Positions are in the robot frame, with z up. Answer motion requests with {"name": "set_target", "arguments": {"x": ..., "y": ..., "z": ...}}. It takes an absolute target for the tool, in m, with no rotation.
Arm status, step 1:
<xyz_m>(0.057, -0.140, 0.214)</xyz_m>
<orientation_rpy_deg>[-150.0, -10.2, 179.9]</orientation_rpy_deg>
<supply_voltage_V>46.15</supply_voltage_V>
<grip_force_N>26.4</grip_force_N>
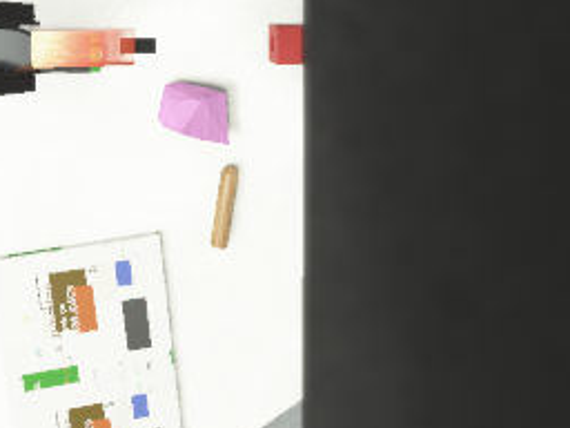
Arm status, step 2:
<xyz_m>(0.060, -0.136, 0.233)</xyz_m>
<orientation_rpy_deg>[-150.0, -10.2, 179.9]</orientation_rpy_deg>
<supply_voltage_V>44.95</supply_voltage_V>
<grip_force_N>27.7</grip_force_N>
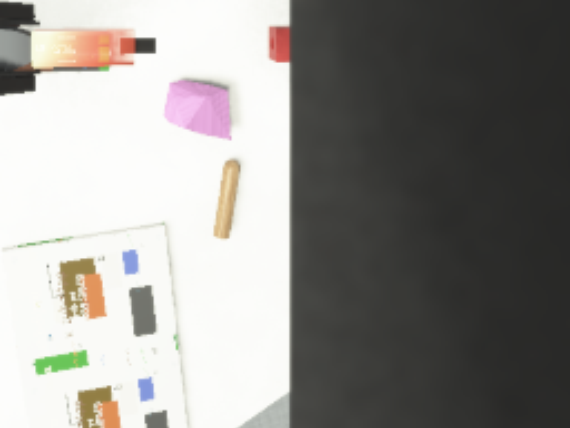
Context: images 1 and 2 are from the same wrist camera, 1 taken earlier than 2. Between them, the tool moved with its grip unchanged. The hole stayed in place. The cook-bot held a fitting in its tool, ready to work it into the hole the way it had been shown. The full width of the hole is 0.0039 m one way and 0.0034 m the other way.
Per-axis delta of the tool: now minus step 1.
(0.003, 0.004, 0.019)
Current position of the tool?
(0.060, -0.136, 0.233)
